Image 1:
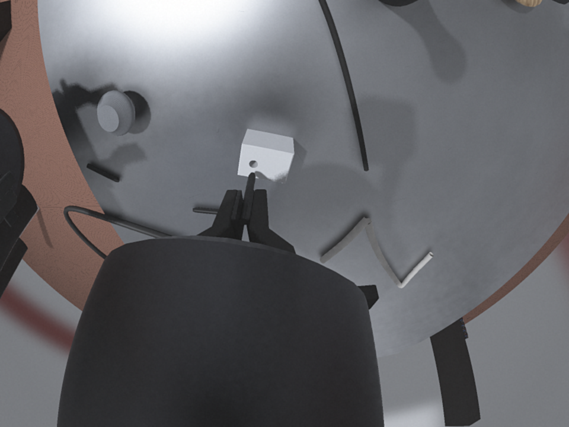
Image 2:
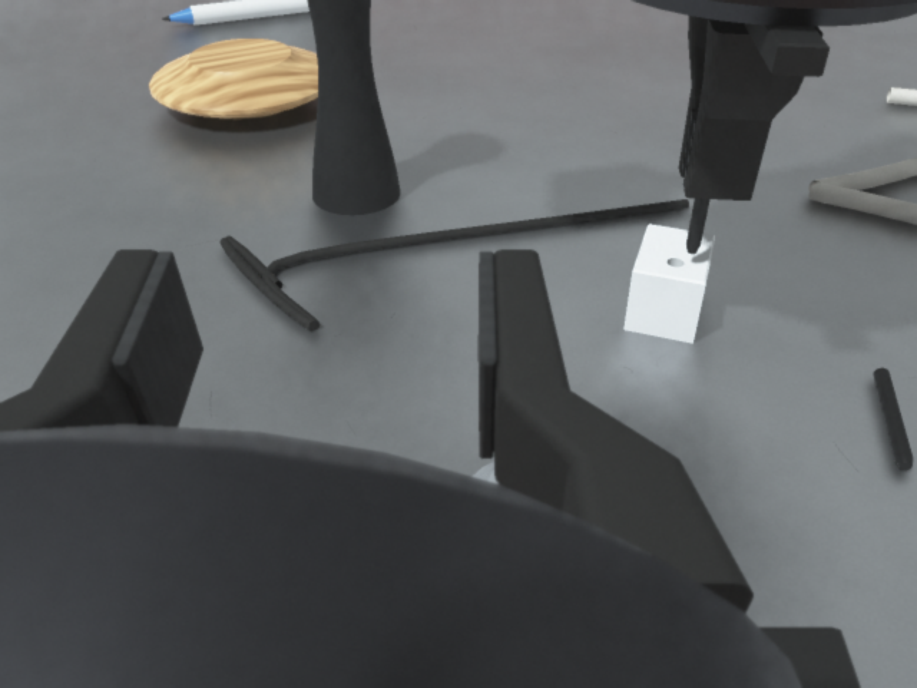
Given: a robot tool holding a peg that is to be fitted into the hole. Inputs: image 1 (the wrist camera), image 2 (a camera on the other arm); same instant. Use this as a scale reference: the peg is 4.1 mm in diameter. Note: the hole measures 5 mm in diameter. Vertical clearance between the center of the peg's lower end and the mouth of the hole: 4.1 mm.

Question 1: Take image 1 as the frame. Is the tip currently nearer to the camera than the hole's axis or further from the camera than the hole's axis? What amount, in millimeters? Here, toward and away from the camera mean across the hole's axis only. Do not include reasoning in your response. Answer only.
4 mm further

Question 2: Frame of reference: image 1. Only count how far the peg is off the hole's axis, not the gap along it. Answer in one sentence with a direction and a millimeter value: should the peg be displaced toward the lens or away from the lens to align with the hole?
It should be displaced 4 mm toward the lens.
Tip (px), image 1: (252, 174)
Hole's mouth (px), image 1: (253, 164)
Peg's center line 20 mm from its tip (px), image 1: (247, 197)
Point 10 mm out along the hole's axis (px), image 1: (251, 174)
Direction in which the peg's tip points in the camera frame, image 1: [0.00, -0.70, 0.72]
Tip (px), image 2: (691, 251)
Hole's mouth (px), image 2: (675, 262)
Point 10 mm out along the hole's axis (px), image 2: (681, 232)
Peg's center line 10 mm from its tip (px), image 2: (697, 220)
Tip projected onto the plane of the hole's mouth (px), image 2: (689, 263)
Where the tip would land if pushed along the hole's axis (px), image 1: (253, 170)
